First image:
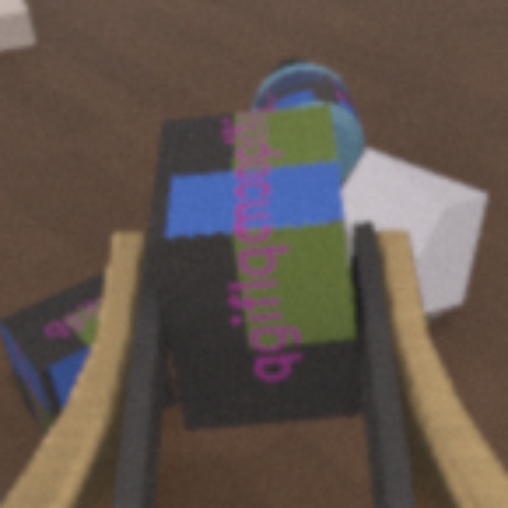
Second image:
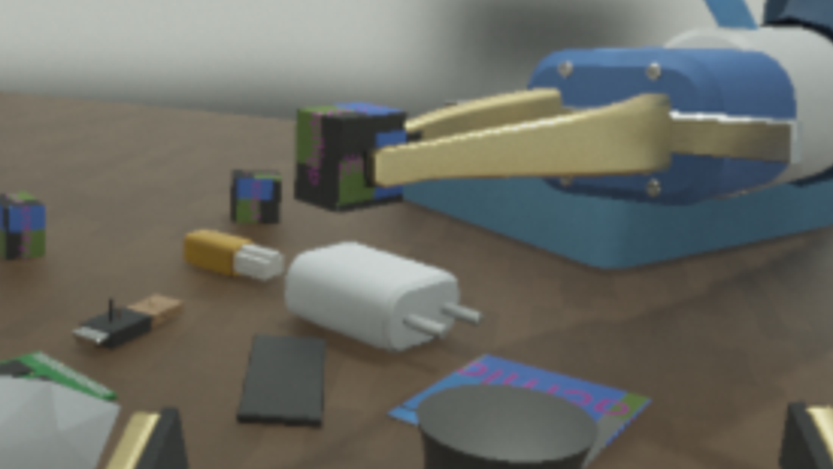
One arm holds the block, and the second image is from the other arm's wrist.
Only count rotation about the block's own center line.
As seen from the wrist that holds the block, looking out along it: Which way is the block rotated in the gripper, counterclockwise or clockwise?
Counterclockwise
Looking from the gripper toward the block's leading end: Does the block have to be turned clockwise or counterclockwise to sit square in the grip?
Clockwise
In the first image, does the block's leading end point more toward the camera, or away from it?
Away
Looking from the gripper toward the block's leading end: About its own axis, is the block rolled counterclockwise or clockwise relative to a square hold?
Counterclockwise
